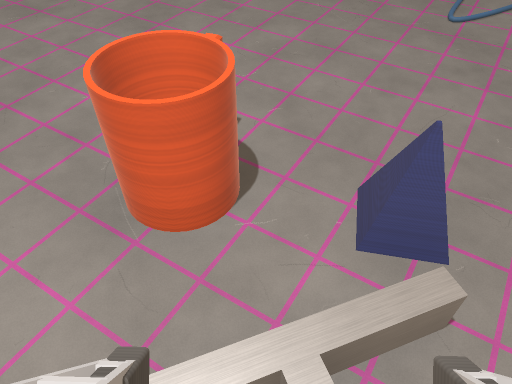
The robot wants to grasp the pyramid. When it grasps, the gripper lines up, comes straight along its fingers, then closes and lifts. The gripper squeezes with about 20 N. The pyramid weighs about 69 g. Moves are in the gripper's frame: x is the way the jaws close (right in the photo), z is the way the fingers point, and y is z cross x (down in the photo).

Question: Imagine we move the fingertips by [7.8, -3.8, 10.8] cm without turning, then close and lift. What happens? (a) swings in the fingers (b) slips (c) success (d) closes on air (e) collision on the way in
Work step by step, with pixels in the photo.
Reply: Open fingertips: [349, 219] and [497, 223]
Their height above the table: 2.8 cm
Way in: clear.
The fingers overlap it by 0.1 cm from their tips.
They meet a corner or a slope.
That's too steep for friction to hold.
Answer: b

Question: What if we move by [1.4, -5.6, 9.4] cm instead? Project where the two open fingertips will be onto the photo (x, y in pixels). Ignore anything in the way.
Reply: [230, 183] and [386, 187]
